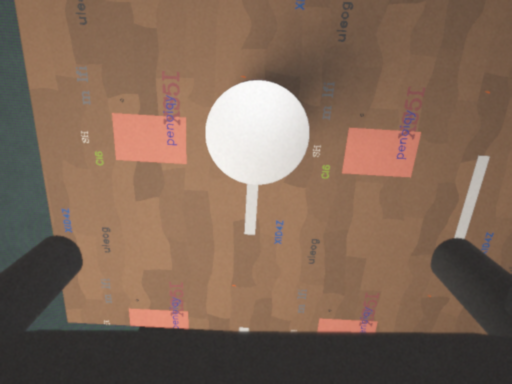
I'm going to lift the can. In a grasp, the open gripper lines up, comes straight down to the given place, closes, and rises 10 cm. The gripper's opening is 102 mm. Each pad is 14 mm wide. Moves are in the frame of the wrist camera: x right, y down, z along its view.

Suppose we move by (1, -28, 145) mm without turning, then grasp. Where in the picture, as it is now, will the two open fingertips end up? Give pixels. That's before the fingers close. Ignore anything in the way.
(188, 180) and (326, 180)

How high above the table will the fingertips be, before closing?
101 mm

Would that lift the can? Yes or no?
No

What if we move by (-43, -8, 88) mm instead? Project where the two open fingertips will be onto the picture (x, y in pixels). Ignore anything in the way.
(89, 211) and (270, 212)

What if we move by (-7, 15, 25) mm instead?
(99, 281) and (374, 283)

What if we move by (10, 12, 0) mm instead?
(117, 296) and (465, 298)

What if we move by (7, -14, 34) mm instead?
(146, 203) and (403, 204)
